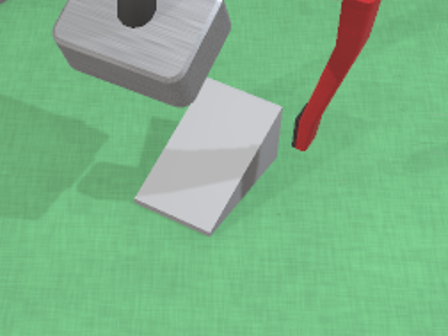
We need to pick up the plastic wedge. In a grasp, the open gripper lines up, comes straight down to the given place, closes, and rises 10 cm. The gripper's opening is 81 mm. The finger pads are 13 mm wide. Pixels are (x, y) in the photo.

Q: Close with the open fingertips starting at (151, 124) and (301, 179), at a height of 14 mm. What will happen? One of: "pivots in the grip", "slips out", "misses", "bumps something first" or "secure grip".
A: secure grip
